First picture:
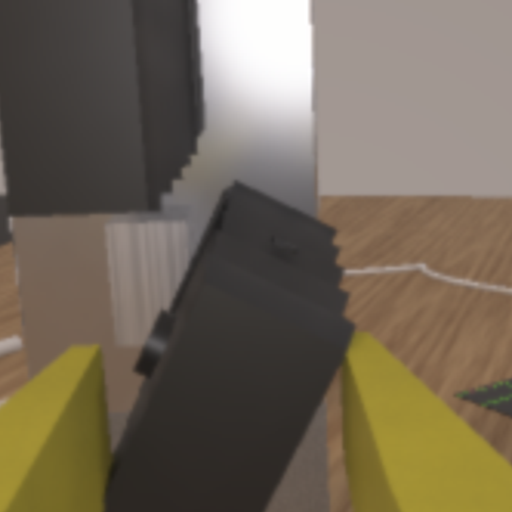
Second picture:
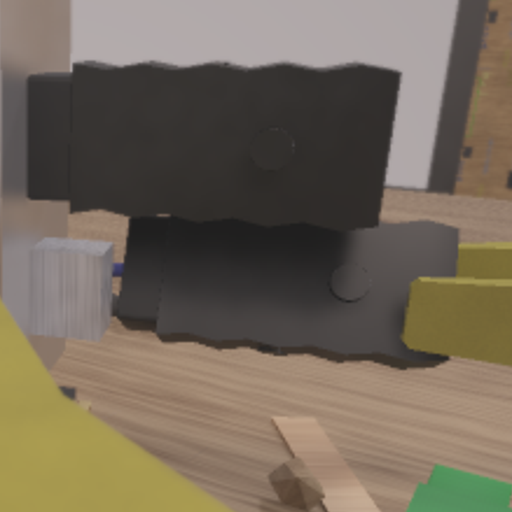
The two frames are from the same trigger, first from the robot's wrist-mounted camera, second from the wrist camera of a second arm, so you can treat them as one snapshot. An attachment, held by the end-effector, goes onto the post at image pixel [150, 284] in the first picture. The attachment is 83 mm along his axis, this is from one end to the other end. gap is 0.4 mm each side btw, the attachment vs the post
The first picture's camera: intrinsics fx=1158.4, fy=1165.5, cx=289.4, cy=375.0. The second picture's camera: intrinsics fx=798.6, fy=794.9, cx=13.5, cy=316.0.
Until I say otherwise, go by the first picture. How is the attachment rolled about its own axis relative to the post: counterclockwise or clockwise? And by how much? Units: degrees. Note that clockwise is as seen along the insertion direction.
Clockwise, 28 degrees
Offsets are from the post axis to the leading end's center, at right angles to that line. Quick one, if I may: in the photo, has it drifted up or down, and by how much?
Up, 1.0 mm
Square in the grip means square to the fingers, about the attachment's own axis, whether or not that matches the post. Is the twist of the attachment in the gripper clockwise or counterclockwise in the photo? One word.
clockwise
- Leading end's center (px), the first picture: (245, 282)
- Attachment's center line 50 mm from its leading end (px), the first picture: (231, 360)
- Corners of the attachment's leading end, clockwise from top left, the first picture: (226, 183), (333, 235), (263, 377), (158, 329)
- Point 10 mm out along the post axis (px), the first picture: (143, 297)
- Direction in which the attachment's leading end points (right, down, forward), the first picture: [0.00, -0.30, 0.95]
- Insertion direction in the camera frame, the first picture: [0.00, -0.30, 0.95]
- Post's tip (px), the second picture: (106, 291)
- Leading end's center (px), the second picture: (128, 273)
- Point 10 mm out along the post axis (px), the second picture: (143, 294)
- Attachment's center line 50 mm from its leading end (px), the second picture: (311, 288)
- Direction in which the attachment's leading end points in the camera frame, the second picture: [-0.95, -0.10, 0.29]
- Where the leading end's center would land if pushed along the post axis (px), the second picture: (119, 272)
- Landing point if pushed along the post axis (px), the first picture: (245, 279)
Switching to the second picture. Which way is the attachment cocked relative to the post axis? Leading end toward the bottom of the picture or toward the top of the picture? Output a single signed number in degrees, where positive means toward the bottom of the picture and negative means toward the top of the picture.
0
